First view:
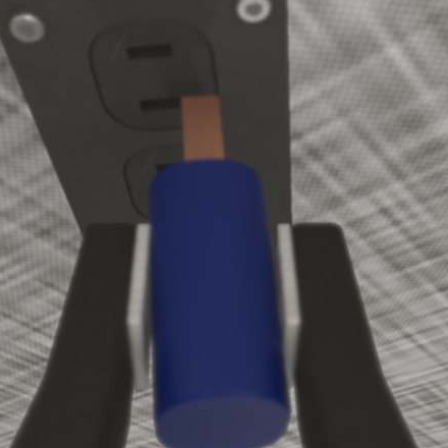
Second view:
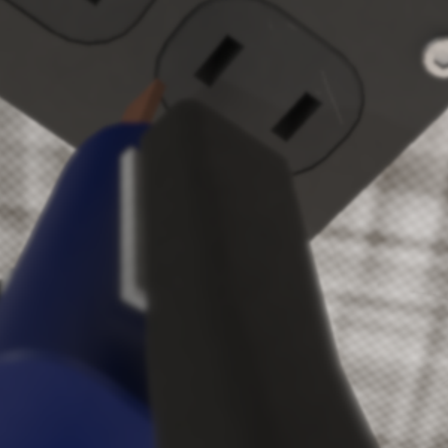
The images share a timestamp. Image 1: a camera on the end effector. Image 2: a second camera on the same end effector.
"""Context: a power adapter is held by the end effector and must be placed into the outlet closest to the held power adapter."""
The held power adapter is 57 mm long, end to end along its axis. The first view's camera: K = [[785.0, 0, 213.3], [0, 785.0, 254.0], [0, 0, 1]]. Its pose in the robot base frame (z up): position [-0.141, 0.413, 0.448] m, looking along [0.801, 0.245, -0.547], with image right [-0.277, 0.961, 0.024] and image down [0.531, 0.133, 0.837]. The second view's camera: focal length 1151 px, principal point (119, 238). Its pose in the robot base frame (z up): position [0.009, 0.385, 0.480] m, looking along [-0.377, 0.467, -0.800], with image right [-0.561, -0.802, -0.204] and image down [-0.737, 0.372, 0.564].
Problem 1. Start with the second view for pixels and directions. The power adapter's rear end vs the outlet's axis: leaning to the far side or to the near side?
far side
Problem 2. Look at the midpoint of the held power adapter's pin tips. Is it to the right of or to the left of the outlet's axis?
left
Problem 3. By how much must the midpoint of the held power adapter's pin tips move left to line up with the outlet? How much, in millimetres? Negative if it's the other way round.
-7.8
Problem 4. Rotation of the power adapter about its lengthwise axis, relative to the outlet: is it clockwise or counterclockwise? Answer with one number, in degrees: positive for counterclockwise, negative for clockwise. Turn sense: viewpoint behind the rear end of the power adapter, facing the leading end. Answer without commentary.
-6
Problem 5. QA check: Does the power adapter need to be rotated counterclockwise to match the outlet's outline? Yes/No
Yes
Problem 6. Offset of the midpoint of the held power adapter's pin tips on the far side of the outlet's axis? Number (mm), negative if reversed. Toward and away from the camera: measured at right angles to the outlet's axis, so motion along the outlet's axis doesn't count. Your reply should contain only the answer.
4.6
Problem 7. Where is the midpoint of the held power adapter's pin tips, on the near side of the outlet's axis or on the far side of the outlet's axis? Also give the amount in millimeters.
far side, 4.6 mm
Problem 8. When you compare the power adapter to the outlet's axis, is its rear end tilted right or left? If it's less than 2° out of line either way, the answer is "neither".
neither
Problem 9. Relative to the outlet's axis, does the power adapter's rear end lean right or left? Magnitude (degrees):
left, 1°
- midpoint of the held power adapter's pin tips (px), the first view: (200, 123)
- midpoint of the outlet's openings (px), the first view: (155, 79)
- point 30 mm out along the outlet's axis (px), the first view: (152, 216)
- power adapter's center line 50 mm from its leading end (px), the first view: (219, 383)
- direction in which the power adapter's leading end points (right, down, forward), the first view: [-0.06, -0.83, 0.55]
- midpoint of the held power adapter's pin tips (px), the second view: (184, 127)
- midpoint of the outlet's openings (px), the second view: (257, 89)
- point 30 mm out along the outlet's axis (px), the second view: (228, 215)
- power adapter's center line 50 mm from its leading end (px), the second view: (87, 397)
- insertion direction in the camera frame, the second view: [0.20, -0.56, 0.80]
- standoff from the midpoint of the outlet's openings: 6.4 mm
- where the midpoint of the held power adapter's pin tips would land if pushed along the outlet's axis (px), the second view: (191, 103)
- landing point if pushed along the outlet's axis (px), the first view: (199, 97)
